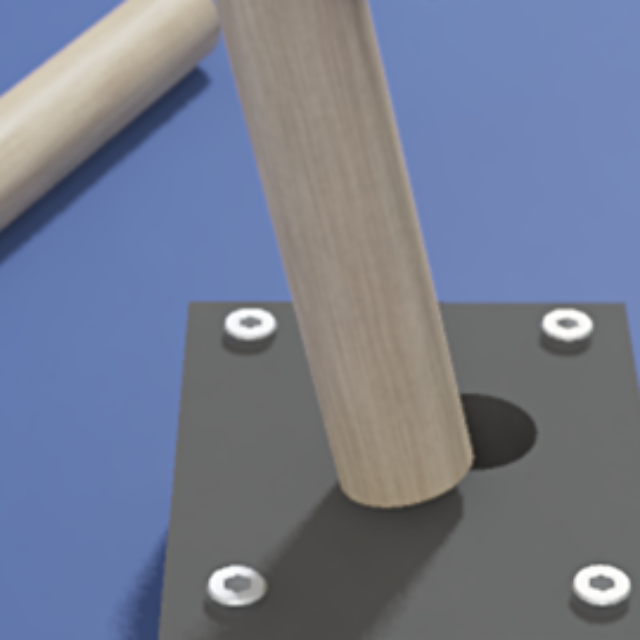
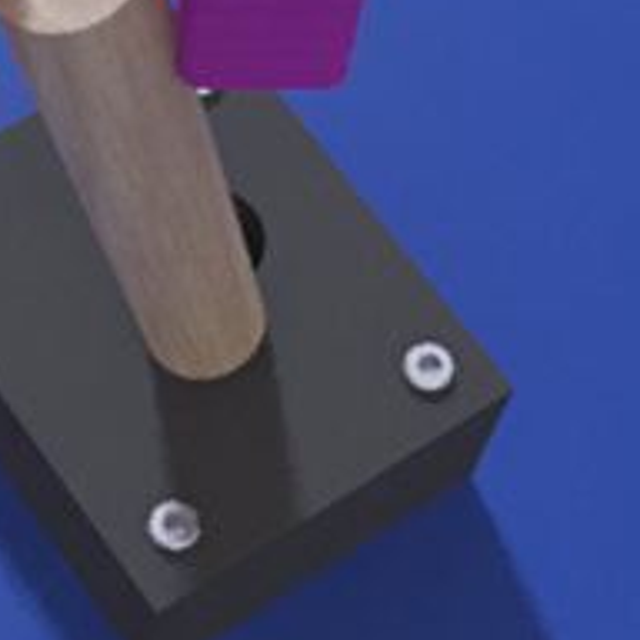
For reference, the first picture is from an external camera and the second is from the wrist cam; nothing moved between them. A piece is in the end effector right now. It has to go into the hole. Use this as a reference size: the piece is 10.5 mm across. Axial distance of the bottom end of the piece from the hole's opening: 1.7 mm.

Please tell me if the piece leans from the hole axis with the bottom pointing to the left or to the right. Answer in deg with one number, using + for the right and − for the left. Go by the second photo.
12
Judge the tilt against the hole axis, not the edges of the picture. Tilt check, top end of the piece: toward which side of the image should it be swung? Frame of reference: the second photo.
Right
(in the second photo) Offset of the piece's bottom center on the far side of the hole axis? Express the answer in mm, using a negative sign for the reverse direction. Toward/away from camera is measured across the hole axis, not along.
-9.1
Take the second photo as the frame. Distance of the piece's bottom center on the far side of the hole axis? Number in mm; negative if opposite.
-9.1
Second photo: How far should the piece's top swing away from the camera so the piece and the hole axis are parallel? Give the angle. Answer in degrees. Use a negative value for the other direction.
6
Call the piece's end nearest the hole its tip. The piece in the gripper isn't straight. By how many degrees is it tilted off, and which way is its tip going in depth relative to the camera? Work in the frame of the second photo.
6°, tip away from the camera
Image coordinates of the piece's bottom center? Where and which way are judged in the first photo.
(406, 467)
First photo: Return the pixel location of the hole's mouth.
(470, 431)
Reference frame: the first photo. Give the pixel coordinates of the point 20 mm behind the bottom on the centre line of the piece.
(351, 244)
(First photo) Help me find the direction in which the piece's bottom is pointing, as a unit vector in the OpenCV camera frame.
[0.19, 0.84, 0.50]
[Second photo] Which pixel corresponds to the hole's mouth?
(205, 239)
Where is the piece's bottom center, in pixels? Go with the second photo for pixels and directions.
(204, 322)
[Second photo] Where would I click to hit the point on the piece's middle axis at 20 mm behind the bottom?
(165, 218)
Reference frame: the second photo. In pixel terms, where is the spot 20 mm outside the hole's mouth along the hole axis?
(221, 109)
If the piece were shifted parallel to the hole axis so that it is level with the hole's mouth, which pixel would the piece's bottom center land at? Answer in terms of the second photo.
(203, 331)
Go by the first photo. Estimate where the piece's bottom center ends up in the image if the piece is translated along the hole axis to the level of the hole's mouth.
(405, 485)
